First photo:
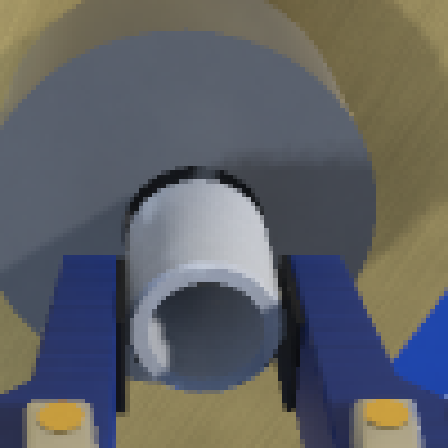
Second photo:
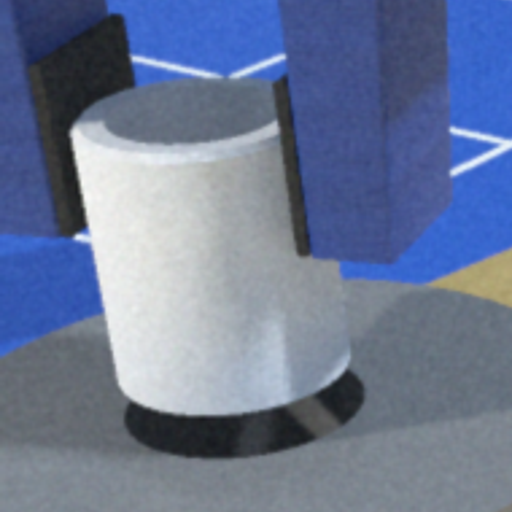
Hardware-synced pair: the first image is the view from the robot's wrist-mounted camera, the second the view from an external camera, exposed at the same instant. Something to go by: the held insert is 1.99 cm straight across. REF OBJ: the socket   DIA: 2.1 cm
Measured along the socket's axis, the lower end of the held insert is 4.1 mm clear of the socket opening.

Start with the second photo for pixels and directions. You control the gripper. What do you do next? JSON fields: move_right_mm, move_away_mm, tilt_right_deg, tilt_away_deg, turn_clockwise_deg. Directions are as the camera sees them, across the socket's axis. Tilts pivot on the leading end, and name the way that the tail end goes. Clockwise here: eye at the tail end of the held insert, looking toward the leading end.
{"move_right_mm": 0.3, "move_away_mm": 0.2, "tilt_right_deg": 0, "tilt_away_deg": 0, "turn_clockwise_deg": 0}

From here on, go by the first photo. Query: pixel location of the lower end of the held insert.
[197, 242]

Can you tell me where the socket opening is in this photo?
[194, 230]

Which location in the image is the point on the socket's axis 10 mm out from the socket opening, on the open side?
[197, 265]

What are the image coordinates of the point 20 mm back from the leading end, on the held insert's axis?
[205, 319]

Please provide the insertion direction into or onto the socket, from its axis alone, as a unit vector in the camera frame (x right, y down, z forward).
[0.00, -0.48, 0.88]

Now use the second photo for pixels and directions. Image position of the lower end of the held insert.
[235, 363]

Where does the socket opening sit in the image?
[245, 403]

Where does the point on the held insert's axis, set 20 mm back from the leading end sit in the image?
[200, 147]

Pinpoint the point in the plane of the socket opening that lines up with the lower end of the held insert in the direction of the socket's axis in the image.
[241, 405]

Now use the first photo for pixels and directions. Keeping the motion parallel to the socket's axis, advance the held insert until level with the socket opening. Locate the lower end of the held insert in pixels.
[195, 229]
